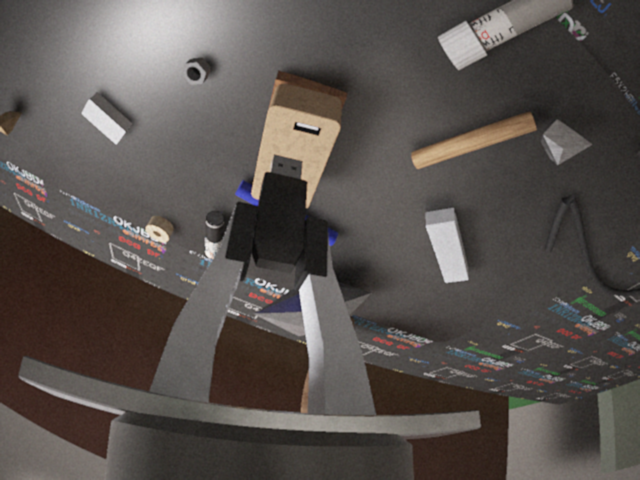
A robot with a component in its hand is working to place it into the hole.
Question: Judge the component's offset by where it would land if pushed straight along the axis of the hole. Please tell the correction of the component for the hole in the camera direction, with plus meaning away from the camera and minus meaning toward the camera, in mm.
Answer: +1.3 mm
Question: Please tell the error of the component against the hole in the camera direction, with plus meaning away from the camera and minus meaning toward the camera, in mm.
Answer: -1.3 mm
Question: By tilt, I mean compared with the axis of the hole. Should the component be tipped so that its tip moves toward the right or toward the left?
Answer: Its tip should move toward the right.
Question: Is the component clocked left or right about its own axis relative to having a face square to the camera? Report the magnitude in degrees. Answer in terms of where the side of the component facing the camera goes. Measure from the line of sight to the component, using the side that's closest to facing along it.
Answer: 9° right
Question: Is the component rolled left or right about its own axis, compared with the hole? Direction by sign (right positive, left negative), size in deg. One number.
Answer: 3
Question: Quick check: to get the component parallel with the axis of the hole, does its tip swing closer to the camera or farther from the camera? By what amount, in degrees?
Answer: 1° closer
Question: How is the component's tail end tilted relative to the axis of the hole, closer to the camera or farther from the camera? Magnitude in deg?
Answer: 1° closer
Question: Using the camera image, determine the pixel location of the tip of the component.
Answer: (287, 161)
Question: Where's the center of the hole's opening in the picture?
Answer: (307, 128)
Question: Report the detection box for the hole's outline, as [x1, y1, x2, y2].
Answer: [292, 121, 321, 136]
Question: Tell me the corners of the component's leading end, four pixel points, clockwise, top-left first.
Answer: (273, 153), (303, 160), (300, 168), (271, 161)
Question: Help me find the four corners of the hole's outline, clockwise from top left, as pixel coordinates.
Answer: (295, 121), (321, 128), (318, 136), (292, 129)
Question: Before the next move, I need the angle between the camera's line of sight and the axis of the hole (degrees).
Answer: 37
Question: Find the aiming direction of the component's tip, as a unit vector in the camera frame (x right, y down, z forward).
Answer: [0.00, -0.80, 0.59]
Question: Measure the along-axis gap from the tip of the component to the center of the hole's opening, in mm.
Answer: 24.7
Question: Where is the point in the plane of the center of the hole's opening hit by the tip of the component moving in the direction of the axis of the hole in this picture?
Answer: (294, 124)
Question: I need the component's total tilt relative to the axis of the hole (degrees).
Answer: 3
